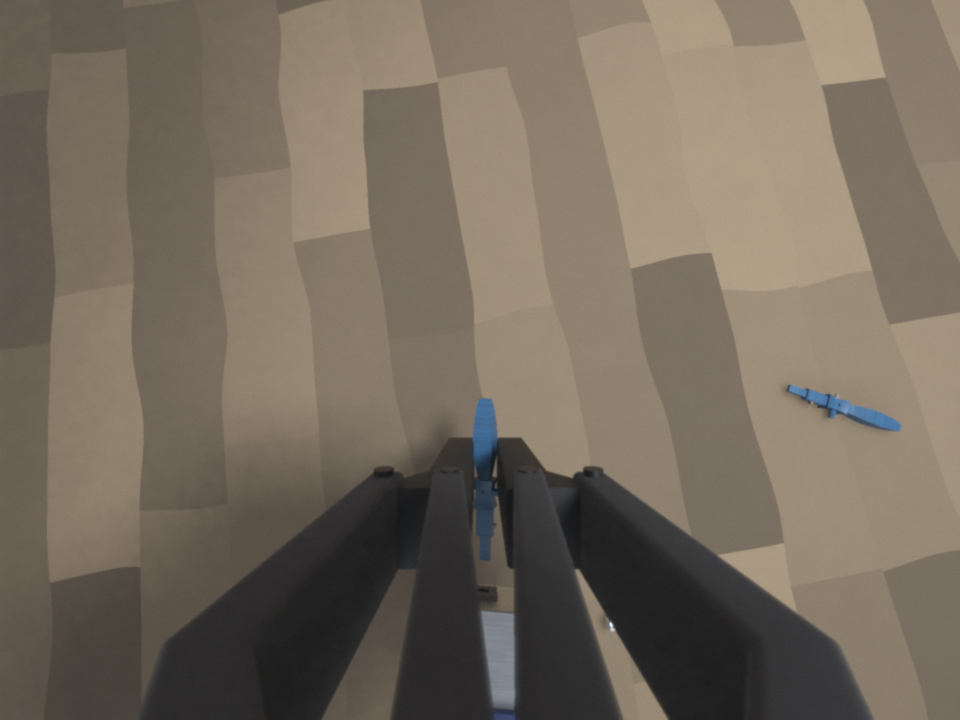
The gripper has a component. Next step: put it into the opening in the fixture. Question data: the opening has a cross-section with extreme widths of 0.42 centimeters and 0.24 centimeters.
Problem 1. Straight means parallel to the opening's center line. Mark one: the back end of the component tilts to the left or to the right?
left
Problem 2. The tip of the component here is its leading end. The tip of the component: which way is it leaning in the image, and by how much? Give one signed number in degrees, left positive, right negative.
-4°
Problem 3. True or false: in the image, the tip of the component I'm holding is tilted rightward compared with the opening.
True
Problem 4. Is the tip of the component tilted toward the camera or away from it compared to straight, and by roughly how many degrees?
Away from the camera, 9°
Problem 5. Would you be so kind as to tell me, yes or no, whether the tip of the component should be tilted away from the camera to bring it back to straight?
No
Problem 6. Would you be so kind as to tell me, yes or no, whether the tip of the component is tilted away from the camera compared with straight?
Yes
